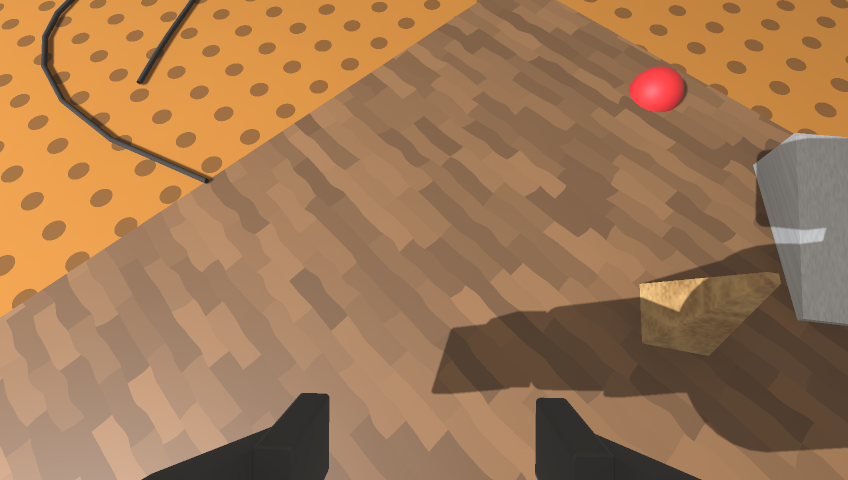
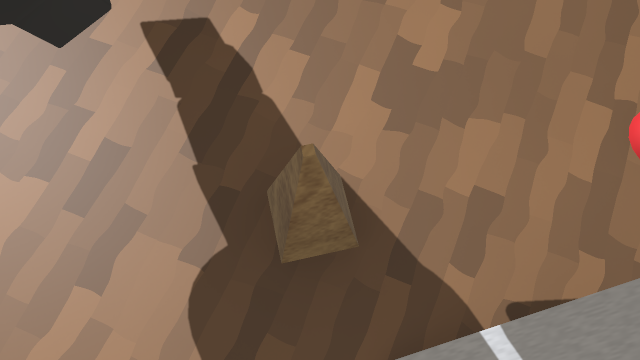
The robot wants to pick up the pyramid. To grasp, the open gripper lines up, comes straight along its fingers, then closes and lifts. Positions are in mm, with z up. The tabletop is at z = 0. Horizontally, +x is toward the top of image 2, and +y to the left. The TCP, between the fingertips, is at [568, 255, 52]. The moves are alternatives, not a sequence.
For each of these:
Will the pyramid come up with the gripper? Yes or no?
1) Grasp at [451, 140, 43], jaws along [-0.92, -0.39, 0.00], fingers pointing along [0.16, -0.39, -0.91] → No
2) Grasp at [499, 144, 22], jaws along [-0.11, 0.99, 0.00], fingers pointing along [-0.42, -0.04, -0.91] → No
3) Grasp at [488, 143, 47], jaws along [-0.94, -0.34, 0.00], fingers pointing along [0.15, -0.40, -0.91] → No
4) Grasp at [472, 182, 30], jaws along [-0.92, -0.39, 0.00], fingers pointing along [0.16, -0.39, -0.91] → No
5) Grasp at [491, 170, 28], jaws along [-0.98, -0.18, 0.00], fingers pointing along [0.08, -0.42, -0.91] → Yes
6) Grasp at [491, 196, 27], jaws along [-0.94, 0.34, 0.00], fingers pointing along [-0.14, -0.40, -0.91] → No
